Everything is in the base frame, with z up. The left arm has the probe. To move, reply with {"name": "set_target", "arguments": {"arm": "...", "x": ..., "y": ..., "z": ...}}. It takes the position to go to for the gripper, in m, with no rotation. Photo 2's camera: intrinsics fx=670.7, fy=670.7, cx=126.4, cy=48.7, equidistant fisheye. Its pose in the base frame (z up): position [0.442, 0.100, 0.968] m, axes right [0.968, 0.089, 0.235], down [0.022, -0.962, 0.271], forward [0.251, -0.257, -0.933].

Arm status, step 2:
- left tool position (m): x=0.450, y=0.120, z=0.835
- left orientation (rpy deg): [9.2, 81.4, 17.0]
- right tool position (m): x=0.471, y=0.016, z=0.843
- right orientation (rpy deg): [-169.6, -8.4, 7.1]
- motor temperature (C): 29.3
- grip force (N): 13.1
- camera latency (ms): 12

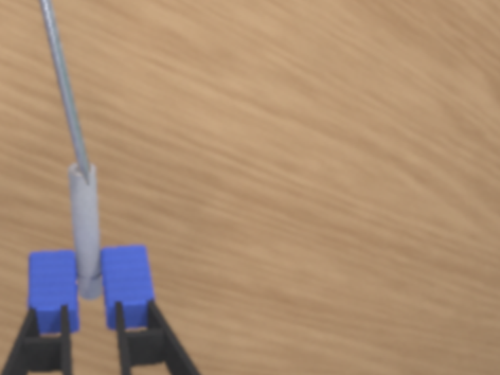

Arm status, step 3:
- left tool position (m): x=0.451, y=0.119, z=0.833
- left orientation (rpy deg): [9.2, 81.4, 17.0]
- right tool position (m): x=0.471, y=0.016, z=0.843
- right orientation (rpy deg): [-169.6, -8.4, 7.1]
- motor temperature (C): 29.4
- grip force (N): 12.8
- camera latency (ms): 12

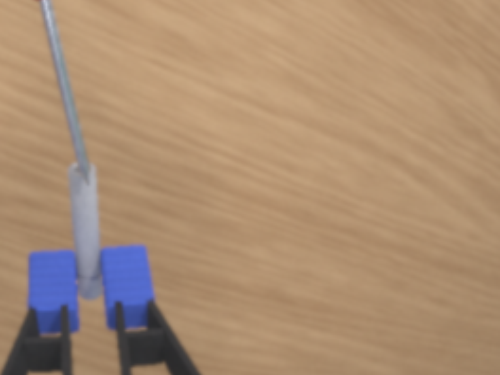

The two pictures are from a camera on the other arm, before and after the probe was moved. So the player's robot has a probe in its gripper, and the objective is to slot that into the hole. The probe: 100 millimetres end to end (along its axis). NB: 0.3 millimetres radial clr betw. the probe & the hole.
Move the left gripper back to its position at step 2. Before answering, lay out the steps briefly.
Now at x=0.451, y=0.119, z=0.833
Move by x=-0.001, y=0.001, z=0.002
x: 0.451 - 0.001 = 0.450
y: 0.119 + 0.001 = 0.120
z: 0.833 + 0.002 = 0.835
Answer: {"name": "set_target", "arguments": {"arm": "left", "x": 0.450, "y": 0.120, "z": 0.835}}
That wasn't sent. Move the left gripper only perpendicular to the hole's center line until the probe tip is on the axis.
{"name": "set_target", "arguments": {"arm": "left", "x": 0.451, "y": 0.120, "z": 0.826}}
